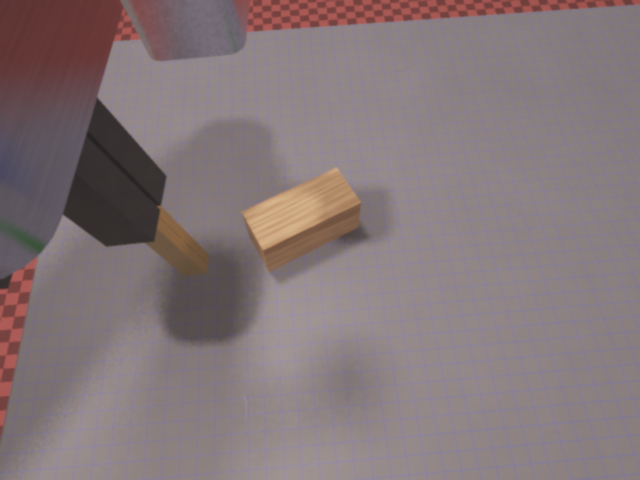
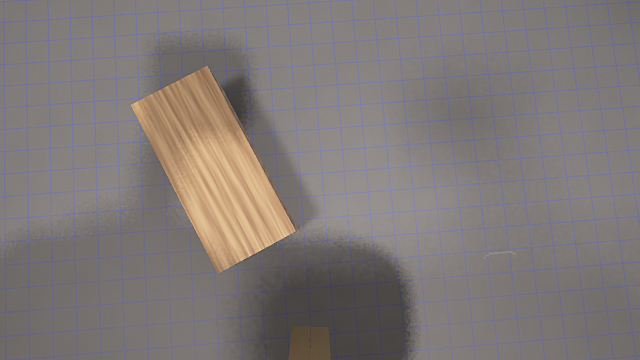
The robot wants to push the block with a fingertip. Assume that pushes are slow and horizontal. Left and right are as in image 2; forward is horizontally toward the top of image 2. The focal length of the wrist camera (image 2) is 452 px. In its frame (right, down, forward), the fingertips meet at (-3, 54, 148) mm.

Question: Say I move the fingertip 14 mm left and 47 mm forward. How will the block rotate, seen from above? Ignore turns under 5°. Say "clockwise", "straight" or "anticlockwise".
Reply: anticlockwise
